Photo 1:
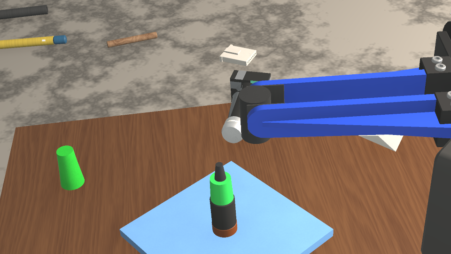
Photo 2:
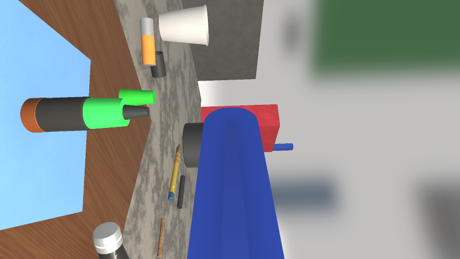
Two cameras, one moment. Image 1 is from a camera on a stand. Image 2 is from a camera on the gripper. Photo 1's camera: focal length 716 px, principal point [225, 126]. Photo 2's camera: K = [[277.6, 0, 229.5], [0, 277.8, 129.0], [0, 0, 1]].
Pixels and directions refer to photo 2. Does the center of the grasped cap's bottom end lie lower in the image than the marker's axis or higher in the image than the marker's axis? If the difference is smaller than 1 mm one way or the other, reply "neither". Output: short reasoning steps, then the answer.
Leading end at [186, 145], marker at [148, 111]
Gap along the axis ≈ 19.6 mm
Pushed straight on, it lands at [136, 147]
Its miss has a component of 34.9 px down in the image
Scale that way ≈ 2.35 px/mm
Offset = 34.9 / 2.35 = 14.9 mm
Answer: Lower
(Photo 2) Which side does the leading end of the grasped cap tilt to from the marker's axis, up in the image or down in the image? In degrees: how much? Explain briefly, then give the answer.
Leading end at [186, 145]
10 mm back along its center line: [211, 144]
If it were straight, that would be at [211, 144]
The difference has a component of 0.0 px down in the image
At about 2.54 px/mm, that's 0.0 / 2.54 = 0.0 mm
Its rear end leans asin(0.0 / 10) = 0° that way
Answer: 0°
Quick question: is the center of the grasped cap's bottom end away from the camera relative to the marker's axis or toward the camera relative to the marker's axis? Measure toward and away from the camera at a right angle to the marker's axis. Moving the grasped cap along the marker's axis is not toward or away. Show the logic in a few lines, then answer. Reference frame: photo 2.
Photo 2: leading end at [186, 145], marker at [148, 111]
Photo 1: leading end at [256, 134], marker at [219, 164]
Let g be the gap along the axis, d the offset away from photo 2's camera, and s the offset downward in photo 2
s ≈ 14.8 mm
In photo 2 it looks 13.6 mm out along the axis: 0.96 g + 0.28 d - 0.02 s = 13.6
In photo 1 it looks 22.9 mm across the axis (right is positive): -0.75 d + 0.67 s = 22.9
Solving: g = 19.5 mm, d = -17.3 mm
Answer: Toward
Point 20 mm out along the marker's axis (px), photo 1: [216, 137]
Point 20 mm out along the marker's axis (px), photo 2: [192, 110]
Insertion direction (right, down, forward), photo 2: [-1.00, 0.03, 0.00]
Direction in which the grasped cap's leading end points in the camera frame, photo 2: [-1.00, 0.03, 0.00]
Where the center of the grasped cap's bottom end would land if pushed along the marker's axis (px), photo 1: [257, 161]
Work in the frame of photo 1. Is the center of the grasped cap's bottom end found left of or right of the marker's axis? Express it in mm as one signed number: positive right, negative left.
22.9
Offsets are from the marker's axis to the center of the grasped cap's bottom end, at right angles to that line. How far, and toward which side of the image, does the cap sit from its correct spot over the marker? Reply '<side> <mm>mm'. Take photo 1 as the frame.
right 22.9mm
